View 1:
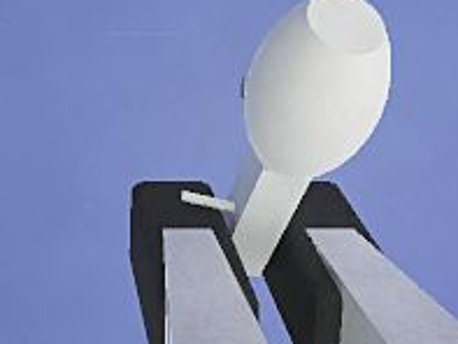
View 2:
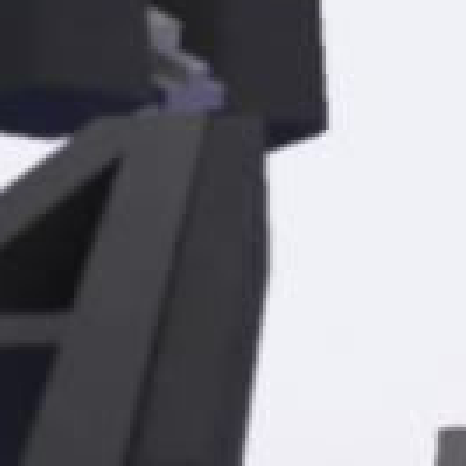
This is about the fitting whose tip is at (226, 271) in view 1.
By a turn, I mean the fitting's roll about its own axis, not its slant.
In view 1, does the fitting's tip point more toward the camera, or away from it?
Away
